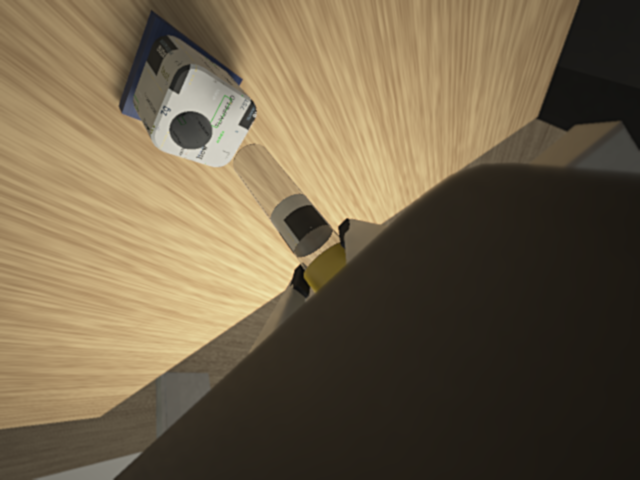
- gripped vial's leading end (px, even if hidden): (250, 160)
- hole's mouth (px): (192, 131)
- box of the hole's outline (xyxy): [169, 111, 212, 149]
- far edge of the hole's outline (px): (203, 146)
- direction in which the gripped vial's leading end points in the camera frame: [-0.57, -0.72, 0.40]
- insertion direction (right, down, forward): [-0.57, -0.72, 0.40]
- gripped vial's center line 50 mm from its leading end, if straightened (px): (295, 219)
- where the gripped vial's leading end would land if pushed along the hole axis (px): (220, 121)
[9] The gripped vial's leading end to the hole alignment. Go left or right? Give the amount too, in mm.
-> left, 18.8 mm
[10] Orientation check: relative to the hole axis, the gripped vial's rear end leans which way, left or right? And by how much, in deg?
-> 0°
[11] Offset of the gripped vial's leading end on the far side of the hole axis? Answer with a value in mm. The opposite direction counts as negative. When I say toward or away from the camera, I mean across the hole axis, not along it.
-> +4.2
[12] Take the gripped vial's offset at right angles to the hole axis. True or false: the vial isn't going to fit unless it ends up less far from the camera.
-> True
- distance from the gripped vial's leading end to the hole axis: 19.3 mm
